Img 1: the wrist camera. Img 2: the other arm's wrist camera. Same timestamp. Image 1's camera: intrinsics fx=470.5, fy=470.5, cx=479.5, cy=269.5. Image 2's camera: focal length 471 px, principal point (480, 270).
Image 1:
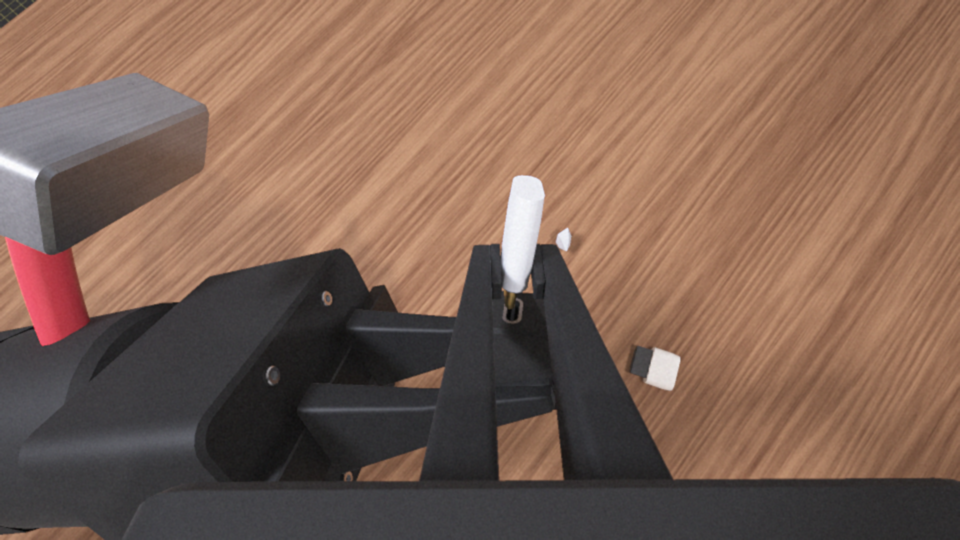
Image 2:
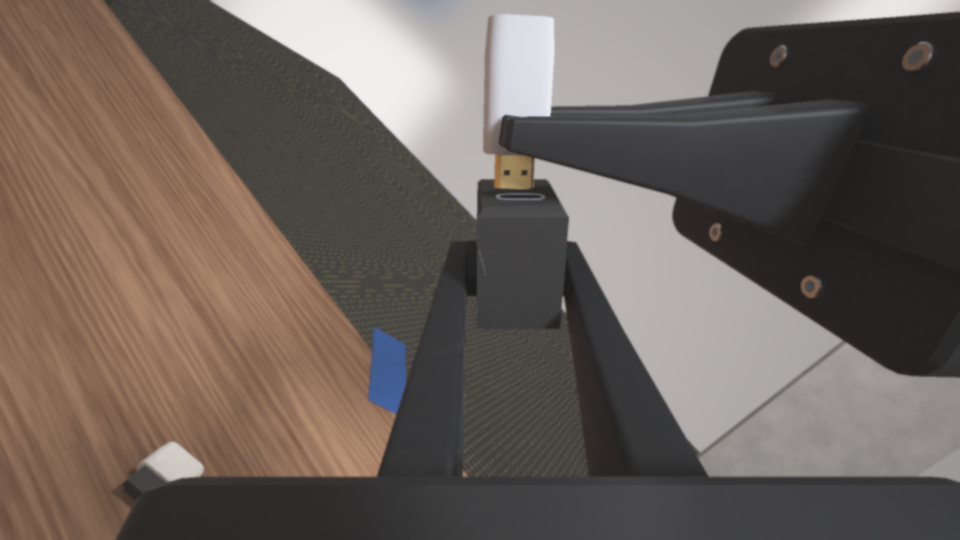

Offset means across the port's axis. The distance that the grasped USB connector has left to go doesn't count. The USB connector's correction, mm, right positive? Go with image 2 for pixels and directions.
1.5 mm

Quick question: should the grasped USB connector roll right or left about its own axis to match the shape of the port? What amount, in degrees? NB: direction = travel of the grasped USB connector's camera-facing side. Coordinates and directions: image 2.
9° left

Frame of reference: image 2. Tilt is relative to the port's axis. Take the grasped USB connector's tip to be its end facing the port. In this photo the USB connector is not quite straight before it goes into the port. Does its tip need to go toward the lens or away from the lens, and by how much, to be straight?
Away from the lens, 6°

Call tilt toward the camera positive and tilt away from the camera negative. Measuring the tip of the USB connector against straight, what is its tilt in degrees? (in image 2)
+6°

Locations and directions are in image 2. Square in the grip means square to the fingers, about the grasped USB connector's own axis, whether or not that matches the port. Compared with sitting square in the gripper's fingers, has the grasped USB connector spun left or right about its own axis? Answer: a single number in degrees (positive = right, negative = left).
0

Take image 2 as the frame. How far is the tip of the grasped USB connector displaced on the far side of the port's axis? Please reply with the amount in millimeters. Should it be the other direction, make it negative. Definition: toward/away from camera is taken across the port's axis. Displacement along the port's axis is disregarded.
-1.4
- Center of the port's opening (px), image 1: (513, 310)
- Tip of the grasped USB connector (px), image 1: (509, 299)
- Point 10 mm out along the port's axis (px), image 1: (514, 278)
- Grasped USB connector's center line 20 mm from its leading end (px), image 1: (520, 232)
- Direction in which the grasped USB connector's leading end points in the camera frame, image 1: [-0.10, 0.81, 0.57]
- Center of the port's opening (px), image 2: (520, 196)
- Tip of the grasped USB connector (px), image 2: (513, 188)
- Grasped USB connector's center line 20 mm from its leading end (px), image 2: (517, 85)
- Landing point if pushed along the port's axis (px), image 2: (513, 198)
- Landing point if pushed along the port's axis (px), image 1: (508, 306)
